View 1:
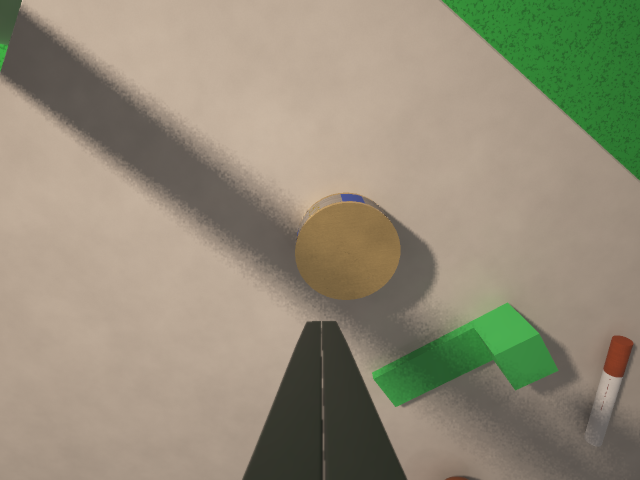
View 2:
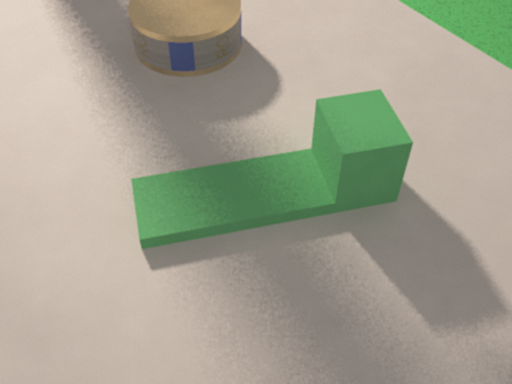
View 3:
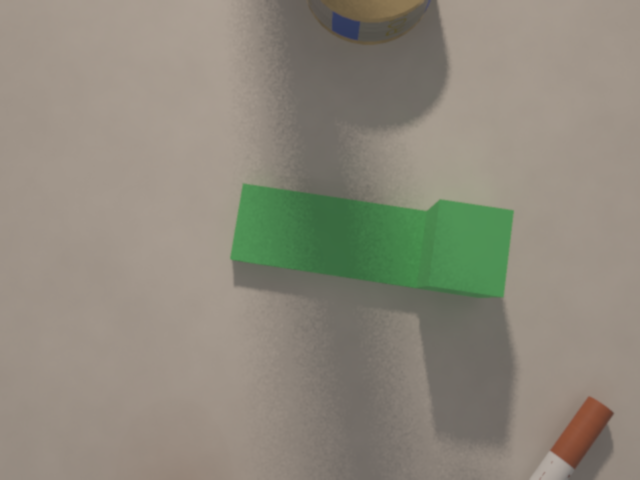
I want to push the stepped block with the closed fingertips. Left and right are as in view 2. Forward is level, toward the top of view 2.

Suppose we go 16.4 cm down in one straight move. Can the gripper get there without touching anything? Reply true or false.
false
